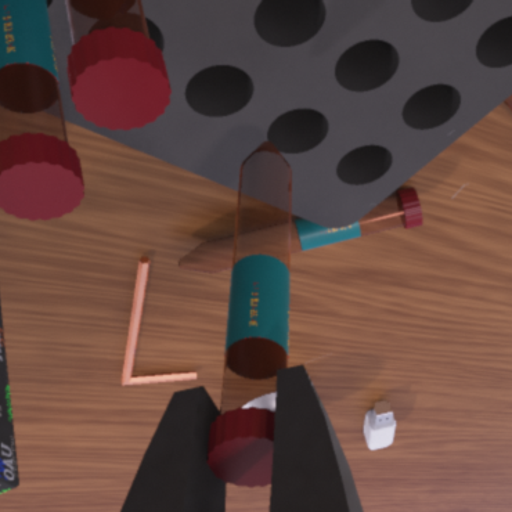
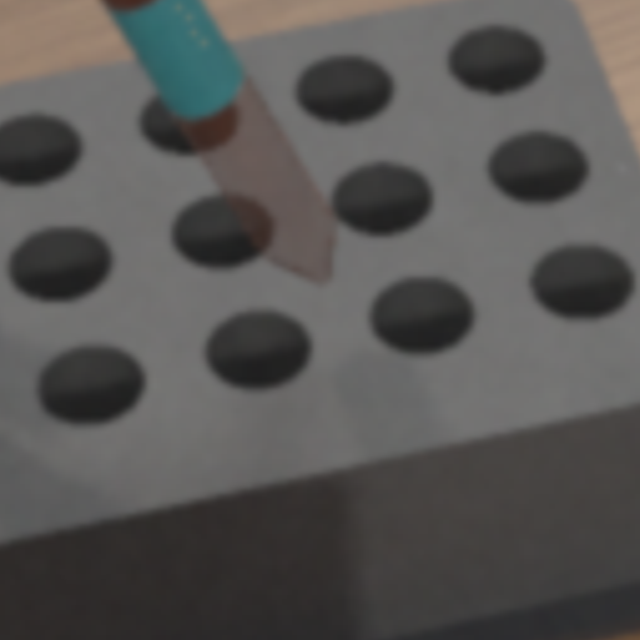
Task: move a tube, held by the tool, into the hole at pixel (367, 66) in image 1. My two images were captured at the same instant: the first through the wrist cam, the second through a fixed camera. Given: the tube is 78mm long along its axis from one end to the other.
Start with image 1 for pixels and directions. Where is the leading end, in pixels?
(267, 146)
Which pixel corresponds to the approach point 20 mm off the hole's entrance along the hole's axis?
(393, 139)
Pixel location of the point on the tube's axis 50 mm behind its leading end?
(258, 323)
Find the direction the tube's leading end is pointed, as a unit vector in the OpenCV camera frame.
[-0.06, -0.76, 0.65]
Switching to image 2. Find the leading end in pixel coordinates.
(323, 276)
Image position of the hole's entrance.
(382, 199)
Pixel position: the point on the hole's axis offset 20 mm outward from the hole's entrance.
(376, 91)
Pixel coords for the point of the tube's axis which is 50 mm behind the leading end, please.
(165, 22)
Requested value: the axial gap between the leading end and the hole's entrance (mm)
10.6 mm
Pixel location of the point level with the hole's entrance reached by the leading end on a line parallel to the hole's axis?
(327, 331)
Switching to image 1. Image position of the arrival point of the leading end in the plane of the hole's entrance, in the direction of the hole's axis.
(256, 107)
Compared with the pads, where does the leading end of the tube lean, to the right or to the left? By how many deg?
0.0°
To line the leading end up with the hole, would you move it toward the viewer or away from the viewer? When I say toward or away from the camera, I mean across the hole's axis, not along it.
Toward
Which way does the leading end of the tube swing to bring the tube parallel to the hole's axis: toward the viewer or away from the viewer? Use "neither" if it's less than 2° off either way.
Toward
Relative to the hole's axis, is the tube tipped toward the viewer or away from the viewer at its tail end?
Toward
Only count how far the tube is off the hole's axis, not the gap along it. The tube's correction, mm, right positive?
24.2 mm
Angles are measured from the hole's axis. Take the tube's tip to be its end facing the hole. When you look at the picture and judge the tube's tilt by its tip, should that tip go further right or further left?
The tip should go further left.
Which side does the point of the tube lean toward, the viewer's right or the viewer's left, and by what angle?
The viewer's right, 9.4°
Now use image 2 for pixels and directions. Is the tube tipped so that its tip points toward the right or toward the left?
Its tip points toward the right.
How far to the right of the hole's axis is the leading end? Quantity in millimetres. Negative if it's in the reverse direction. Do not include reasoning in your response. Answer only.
-8.1
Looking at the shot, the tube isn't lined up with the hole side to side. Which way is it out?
Left
